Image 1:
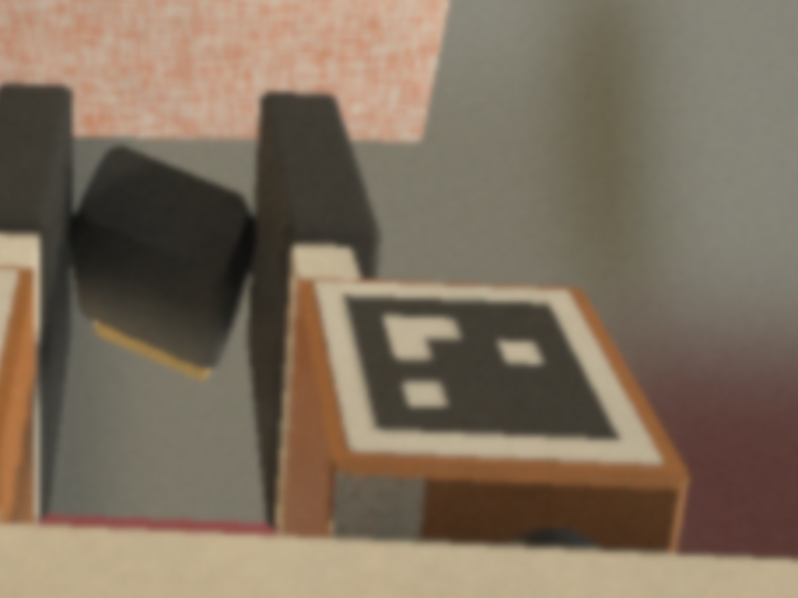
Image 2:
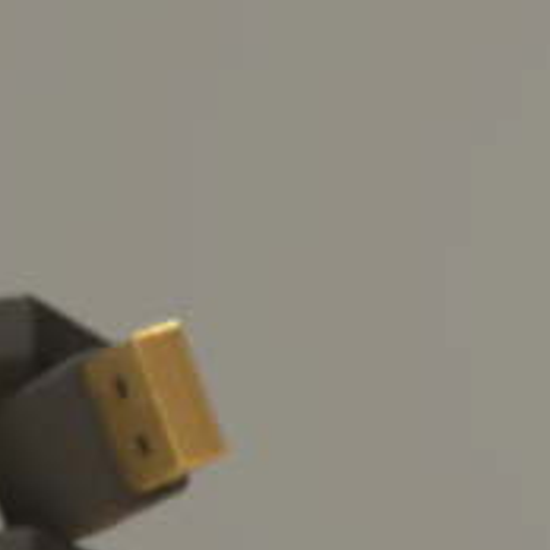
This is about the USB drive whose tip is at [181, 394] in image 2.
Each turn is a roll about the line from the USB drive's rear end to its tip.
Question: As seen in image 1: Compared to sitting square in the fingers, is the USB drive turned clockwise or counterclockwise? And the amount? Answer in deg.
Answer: clockwise, 21°

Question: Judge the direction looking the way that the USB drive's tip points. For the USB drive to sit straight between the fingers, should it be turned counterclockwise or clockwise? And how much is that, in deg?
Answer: counterclockwise, 21°

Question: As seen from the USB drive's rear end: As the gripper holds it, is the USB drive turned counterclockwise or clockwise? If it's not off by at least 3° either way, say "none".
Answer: clockwise

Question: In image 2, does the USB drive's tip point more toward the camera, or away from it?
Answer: toward

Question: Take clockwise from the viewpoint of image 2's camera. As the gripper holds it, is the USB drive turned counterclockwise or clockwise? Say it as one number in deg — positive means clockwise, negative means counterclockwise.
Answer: -21
